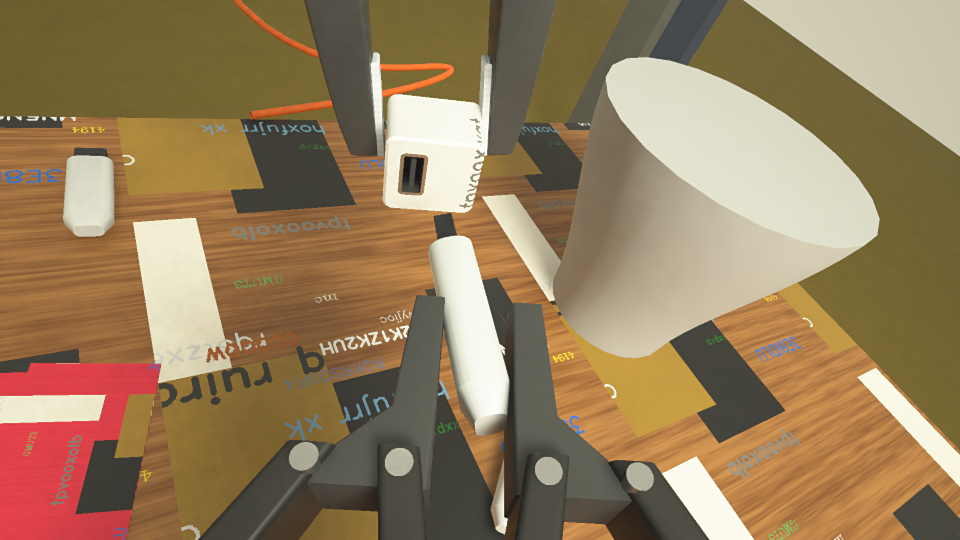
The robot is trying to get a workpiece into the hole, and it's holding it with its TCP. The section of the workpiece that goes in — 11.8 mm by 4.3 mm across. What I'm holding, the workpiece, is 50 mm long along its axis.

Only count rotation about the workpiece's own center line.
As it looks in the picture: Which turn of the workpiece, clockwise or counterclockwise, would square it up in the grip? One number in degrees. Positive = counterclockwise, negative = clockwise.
-7
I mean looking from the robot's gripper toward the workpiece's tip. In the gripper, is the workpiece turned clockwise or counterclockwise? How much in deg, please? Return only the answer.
7° counterclockwise
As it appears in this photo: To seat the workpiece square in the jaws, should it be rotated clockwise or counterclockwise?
Clockwise
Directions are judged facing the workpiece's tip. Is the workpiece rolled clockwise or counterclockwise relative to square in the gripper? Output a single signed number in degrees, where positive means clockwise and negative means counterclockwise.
7
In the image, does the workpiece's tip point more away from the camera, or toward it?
Away
